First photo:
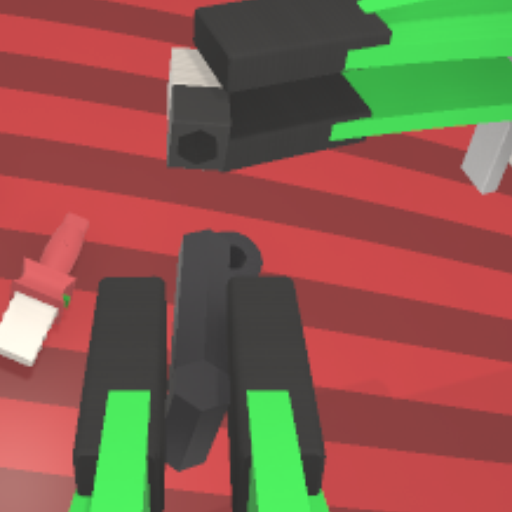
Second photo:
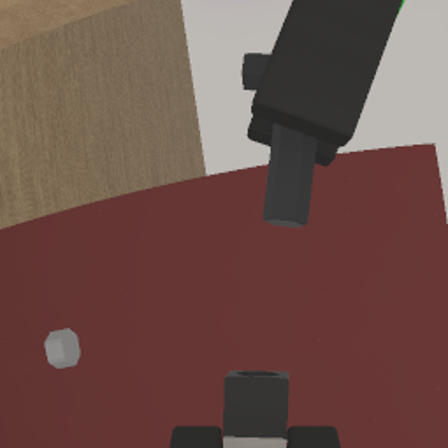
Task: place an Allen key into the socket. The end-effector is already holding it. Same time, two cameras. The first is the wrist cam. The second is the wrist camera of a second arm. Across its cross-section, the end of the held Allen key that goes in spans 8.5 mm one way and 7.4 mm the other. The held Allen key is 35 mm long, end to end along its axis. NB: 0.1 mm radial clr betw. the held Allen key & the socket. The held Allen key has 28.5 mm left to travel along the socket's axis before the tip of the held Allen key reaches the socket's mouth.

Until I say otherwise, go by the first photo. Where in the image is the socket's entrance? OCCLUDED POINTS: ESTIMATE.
(198, 147)
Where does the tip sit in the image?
(204, 246)
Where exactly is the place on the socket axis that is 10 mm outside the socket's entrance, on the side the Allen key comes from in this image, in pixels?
(199, 184)
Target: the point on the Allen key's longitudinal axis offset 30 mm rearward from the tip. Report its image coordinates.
(196, 397)
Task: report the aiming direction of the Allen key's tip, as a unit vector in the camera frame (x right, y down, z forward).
[0.07, -0.78, 0.63]
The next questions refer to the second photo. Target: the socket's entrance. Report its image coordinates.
(257, 373)
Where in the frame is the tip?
(284, 223)
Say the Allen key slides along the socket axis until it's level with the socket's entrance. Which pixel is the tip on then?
(280, 374)
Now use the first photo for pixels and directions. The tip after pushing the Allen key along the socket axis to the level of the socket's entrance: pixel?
(200, 129)
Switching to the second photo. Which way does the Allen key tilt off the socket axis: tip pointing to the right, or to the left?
Left
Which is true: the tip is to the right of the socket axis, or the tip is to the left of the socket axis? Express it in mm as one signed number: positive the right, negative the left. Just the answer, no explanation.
4.3
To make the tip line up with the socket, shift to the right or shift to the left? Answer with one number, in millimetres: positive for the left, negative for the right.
4.3
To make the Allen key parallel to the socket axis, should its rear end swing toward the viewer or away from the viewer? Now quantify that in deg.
Toward, 3.8 deg
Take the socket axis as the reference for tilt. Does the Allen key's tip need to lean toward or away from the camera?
It needs to lean away from the camera.
